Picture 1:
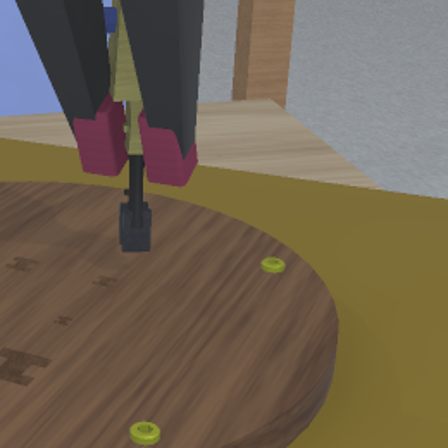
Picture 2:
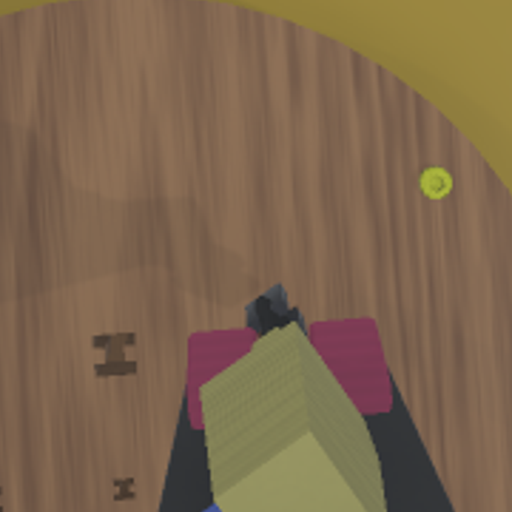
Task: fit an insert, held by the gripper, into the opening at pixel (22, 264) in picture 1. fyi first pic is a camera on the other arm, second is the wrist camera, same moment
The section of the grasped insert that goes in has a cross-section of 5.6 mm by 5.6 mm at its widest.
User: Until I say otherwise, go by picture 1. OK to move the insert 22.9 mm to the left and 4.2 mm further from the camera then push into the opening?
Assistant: Not yet. Turn the insert 31° clockwise, as seen from its back end. Then make that move, and guide it straight in.
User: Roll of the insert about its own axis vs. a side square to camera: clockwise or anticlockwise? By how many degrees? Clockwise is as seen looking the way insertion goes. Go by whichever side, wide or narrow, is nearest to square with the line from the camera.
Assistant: Hard to tell from this view: somewhere between 13° clockwise and 17° anticlockwise. A closer look or another angle would help.
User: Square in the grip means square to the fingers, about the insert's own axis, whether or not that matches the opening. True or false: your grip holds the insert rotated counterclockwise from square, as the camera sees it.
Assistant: True
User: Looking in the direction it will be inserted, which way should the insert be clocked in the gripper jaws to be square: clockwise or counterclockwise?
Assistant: Clockwise
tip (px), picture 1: (134, 246)
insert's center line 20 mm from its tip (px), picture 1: (137, 152)
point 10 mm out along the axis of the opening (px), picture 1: (21, 220)
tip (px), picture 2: (274, 310)
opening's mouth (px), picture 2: (114, 354)
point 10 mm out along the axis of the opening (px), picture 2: (103, 382)
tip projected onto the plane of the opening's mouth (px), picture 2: (272, 297)
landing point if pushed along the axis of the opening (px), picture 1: (133, 273)
